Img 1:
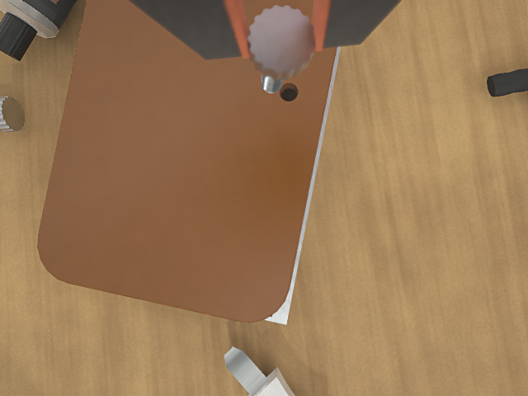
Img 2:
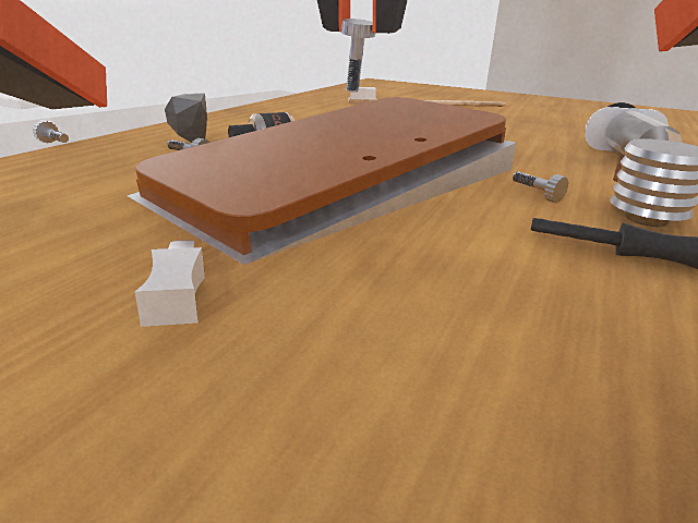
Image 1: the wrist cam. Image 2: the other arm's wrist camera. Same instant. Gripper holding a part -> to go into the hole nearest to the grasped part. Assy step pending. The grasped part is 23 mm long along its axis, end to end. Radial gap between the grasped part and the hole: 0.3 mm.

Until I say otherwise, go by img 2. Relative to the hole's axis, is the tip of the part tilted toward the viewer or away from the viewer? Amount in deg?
Away, 4 deg

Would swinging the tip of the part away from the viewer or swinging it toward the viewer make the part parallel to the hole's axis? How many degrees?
Toward, 4 deg

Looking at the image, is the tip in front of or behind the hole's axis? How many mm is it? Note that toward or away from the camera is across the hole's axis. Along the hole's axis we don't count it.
In front, 3.1 mm

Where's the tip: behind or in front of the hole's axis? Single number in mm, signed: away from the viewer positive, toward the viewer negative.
-3.1

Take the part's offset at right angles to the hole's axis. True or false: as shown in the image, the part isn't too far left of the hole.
False

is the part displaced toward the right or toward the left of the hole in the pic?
toward the left

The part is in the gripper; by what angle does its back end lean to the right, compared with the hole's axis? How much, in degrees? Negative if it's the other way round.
7

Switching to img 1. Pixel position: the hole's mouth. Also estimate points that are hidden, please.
[288, 92]

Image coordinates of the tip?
[271, 83]

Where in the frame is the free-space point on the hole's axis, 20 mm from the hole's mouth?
[287, 68]

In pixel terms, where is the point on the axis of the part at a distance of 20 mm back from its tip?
[280, 46]

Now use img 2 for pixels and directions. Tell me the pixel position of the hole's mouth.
[369, 158]

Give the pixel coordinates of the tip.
[352, 90]

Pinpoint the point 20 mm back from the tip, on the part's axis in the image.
[358, 31]

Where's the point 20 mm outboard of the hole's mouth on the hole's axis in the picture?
[369, 107]

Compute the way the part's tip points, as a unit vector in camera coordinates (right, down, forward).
[-0.10, 0.83, 0.56]

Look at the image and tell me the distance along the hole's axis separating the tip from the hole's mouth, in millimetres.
27.0 mm

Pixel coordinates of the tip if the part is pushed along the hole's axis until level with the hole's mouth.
[353, 160]

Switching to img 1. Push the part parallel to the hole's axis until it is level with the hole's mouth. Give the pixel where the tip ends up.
[276, 112]
